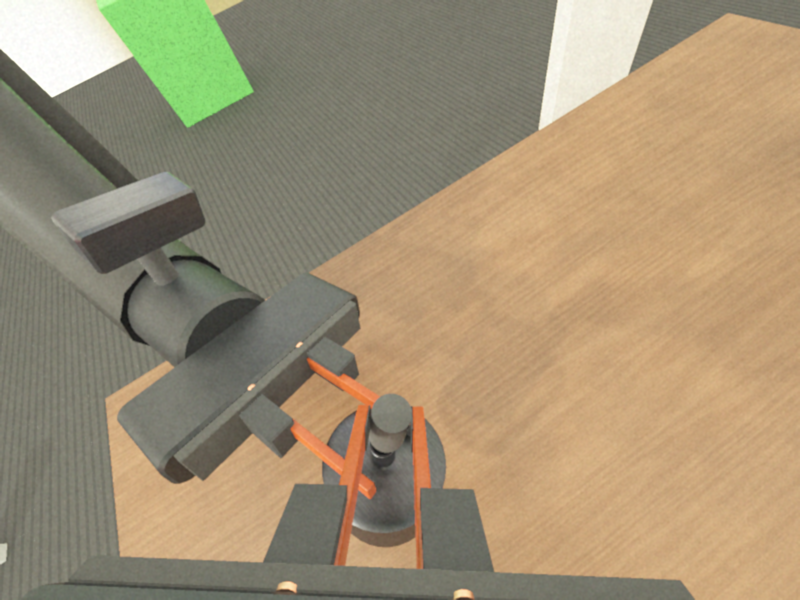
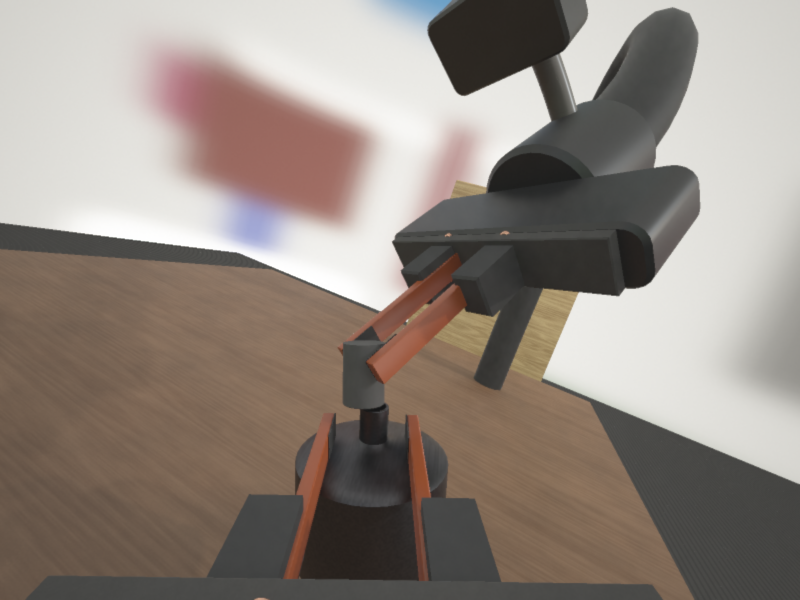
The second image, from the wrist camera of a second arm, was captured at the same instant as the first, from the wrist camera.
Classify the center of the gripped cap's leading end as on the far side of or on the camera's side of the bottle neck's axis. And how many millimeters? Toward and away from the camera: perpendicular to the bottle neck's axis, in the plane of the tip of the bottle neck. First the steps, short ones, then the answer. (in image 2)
Image 2: leading end at (363, 403), bottle neck at (374, 406)
Image 1: leading end at (386, 433), bottle neck at (382, 444)
Let g be the gap along the axis, d the offset away from image 2's camera, and s the offset to the right in image 2
s ≈ -4.4 mm
In image 2 it looks 1.0 mm out along the axis: 0.92 g + 0.4 d + 0.01 s = 1.0
In image 1 it looks 4.1 mm out along the axis: 0.35 g - 0.61 d - 0.71 s = 4.1
Solving: g = 1.5 mm, d = -0.8 mm
Final answer: camera's side, 0.8 mm
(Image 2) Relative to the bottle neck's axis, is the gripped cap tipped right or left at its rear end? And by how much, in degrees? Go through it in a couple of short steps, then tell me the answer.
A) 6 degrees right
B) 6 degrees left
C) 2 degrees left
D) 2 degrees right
Leading end at (363, 403)
20 mm back along its center line: (363, 352)
If it were straight, that would be at (365, 353)
The difference has a component of 1.8 px left
At about 2.58 px/mm, that's 1.8 / 2.58 = 0.7 mm
Its rear end leans asin(0.7 / 20) = 2° that way, so its leading end points right
Final answer: C
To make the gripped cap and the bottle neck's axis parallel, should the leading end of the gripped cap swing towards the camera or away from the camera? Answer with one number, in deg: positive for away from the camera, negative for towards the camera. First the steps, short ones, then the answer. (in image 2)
Leading end at (363, 403)
20 mm back along its center line: (363, 352)
If it were straight, that would be at (365, 353)
The difference has a component of 1.7 px away from the camera
At about 0.7 px/mm, that's 1.7 / 0.7 = 2.4 mm
Its rear end leans asin(2.4 / 20) = 7° that way, so its leading end points towards the camera
Final answer: 7
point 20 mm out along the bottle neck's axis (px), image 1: (380, 425)
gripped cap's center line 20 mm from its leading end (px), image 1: (391, 416)
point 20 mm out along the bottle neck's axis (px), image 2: (376, 356)
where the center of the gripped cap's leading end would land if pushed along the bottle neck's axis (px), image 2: (363, 406)
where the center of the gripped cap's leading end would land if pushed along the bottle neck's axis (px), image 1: (386, 435)
